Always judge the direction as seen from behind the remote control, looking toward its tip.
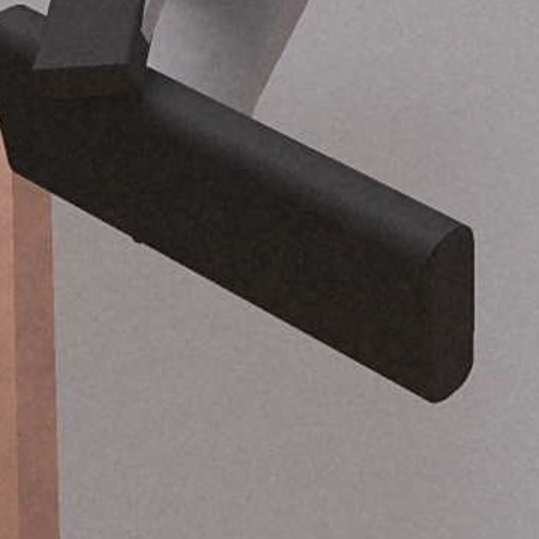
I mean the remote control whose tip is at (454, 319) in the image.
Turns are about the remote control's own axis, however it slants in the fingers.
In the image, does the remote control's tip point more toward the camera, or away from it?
Toward
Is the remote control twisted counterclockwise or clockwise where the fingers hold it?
Counterclockwise
